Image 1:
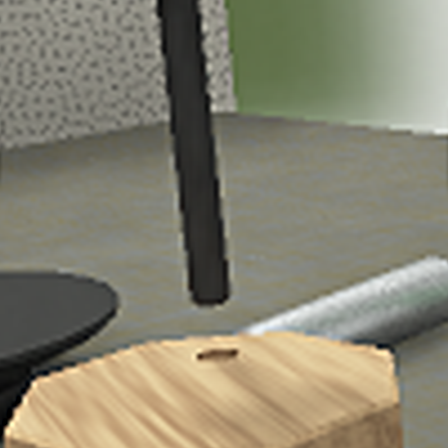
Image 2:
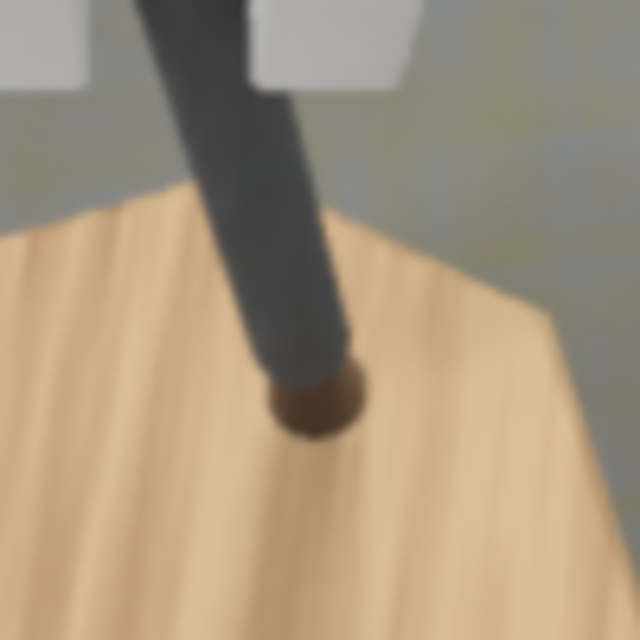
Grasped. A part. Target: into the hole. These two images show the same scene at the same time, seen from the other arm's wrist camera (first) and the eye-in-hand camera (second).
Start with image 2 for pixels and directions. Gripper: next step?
It's lined up and straight, so push it straight in.
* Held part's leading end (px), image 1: (211, 302)
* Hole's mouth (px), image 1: (217, 355)
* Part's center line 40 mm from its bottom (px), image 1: (185, 67)
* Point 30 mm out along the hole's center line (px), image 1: (198, 183)
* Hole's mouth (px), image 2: (316, 391)
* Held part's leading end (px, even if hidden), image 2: (301, 343)
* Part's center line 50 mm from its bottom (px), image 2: (205, 14)
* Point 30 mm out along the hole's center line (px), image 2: (268, 225)
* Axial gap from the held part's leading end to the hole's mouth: 9.4 mm
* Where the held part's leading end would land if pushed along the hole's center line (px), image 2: (315, 391)
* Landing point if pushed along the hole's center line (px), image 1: (217, 355)
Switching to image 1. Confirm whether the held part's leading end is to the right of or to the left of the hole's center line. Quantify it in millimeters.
Left, 0.1 mm
